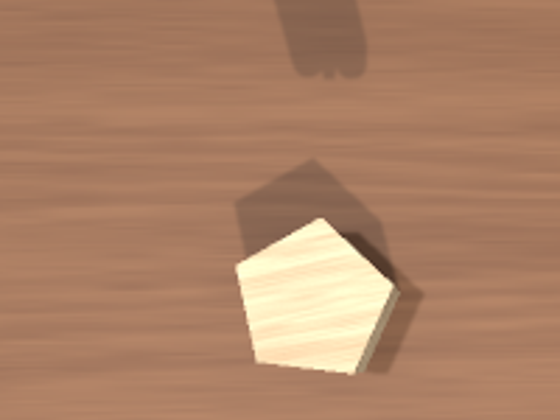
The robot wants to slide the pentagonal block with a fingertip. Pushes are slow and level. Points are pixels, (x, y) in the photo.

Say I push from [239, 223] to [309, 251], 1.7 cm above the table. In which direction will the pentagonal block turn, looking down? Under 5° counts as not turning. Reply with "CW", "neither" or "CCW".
CW
